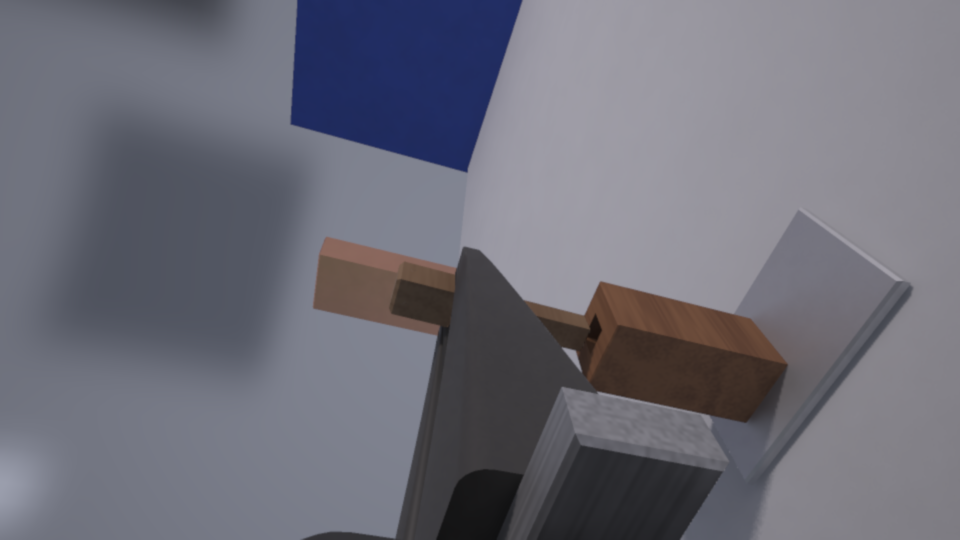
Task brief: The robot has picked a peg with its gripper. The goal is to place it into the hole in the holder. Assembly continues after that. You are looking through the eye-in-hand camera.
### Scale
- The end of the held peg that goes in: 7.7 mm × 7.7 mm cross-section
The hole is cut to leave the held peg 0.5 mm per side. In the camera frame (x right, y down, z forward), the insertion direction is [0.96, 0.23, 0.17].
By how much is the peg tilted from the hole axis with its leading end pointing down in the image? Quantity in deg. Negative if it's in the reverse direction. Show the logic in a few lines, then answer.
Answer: Leading end at [583, 333]
50 mm back along its center line: [414, 291]
If it were straight, that would be at [413, 294]
The difference has a component of 3.5 px up in the image
At about 3.68 px/mm, that's 3.5 / 3.68 = 1.0 mm
Its rear end leans asin(1.0 / 50) = 1° that way, so its leading end points down in the image
Final answer: 1

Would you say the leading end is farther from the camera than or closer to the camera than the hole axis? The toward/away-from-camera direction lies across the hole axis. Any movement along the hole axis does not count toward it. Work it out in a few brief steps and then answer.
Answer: Leading end at [583, 333], hole at [593, 333]
Gap along the axis ≈ 2.2 mm
Pushed straight in, it lands at [590, 335]
Its miss has a component of 1.9 px farther from the camera
Scale that way ≈ 1.34 px/mm
Offset = 1.9 / 1.34 = 1.4 mm
Final answer: farther

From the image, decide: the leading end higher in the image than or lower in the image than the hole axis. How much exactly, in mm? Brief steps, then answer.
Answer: Leading end at [583, 333], hole at [593, 333]
Gap along the axis ≈ 2.2 mm
Pushed straight in, it lands at [590, 335]
Its miss has a component of 2.4 px down in the image
Scale that way ≈ 3.49 px/mm
Offset = 2.4 / 3.49 = 0.7 mm
Final answer: 0.7 mm lower

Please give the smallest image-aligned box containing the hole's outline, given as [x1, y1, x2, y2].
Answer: [584, 312, 602, 354]

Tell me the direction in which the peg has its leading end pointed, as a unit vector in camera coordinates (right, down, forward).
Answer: [0.95, 0.25, 0.18]

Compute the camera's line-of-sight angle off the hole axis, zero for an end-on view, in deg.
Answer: 68
